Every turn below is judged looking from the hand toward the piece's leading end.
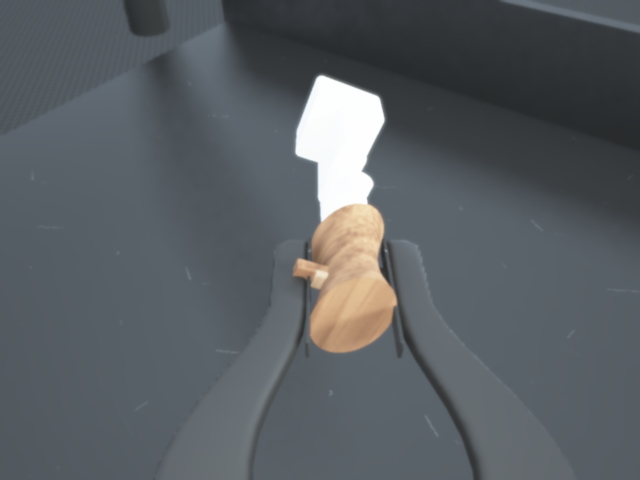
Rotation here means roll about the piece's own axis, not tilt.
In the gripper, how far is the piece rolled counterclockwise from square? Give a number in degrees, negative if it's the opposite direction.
-21
